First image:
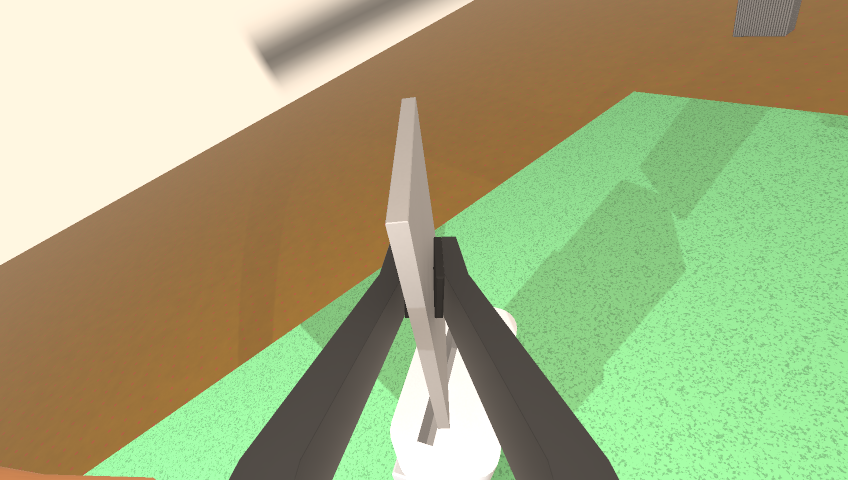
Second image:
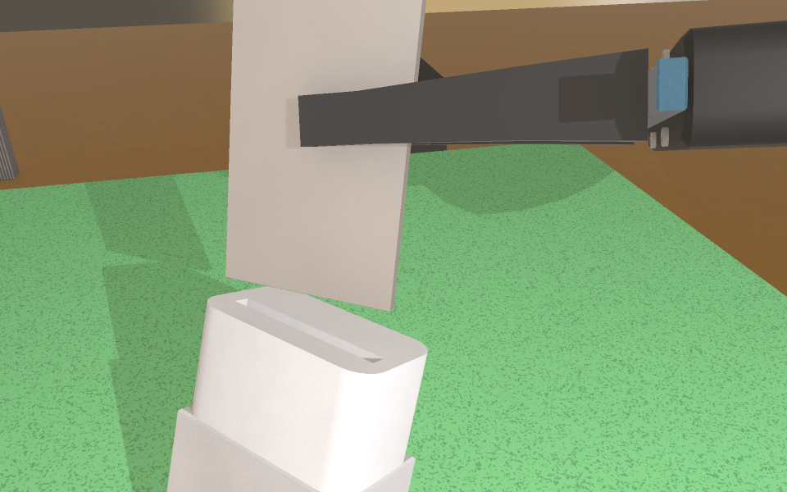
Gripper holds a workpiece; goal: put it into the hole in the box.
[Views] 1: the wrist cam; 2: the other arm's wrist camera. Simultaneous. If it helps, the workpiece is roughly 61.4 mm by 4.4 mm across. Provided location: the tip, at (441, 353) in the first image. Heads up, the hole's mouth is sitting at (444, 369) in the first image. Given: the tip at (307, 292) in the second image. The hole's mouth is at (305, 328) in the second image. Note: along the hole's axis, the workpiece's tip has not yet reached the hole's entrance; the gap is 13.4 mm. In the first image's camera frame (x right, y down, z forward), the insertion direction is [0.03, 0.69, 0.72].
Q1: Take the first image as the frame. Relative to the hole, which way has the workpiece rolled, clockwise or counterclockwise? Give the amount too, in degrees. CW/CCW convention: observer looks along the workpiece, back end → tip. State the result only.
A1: Counterclockwise, 16°
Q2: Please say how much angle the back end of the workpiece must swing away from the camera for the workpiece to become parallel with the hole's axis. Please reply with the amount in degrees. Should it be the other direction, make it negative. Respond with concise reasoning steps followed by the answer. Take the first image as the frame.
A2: Tip at (441, 353)
50 mm back along its center line: (427, 276)
If it were straight, that would be at (442, 284)
The difference has a component of 7.8 px away from the camera
At about 2.37 px/mm, that's 7.8 / 2.37 = 3.3 mm
Its back end leans asin(3.3 / 50) = 4° that way, so its tip points towards the camera
So: -4
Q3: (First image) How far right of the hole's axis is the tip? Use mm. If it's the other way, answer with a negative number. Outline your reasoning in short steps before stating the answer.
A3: Tip at (441, 353), hole at (444, 369)
Gap along the axis ≈ 13.4 mm
Pushed straight in, it lands at (441, 367)
Its miss has a component of 3.0 px left
Scale that way ≈ 2.18 px/mm
Offset = 3.0 / 2.18 = 1.4 mm
So: -1.4
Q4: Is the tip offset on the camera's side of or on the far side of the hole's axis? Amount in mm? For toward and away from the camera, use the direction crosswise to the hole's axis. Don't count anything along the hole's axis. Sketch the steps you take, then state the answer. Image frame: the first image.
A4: The first image: tip at (441, 353), hole at (444, 369)
The second image: tip at (307, 292), hole at (305, 328)
Let g be the gap along the axis, d the offset away from the first image's camera, and s the offset to the right in the first image
s ≈ -1.4 mm
In the first image it looks 6.4 mm out along the axis: 0.41 g + 0.91 d + 0.01 s = 6.4
In the second image it looks 12.3 mm out along the axis: 0.94 g + 0.14 d + 0.32 s = 12.3
Solving: g = 13.4 mm, d = 1.0 mm
So: Far side, 1.0 mm
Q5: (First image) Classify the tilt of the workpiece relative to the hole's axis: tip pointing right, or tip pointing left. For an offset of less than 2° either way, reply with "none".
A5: Right
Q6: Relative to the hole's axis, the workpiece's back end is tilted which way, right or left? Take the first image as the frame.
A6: Left
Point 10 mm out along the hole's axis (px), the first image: (444, 359)
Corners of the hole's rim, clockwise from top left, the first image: (453, 310), (465, 313), (432, 446), (417, 441)
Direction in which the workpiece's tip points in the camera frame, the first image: [0.13, 0.74, 0.67]
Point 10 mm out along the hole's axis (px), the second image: (310, 301)
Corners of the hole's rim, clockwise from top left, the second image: (235, 300), (247, 298), (384, 358), (373, 363)
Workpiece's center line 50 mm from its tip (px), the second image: (317, 148)
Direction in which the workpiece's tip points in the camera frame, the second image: [-0.10, 0.95, 0.29]
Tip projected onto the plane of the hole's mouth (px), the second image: (301, 328)
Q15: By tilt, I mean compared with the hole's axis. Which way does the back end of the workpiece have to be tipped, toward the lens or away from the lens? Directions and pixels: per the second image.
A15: Away from the lens
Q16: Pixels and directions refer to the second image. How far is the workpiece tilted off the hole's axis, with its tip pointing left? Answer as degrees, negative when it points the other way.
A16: -6
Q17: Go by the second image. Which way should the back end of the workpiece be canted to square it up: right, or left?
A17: It should be canted right.
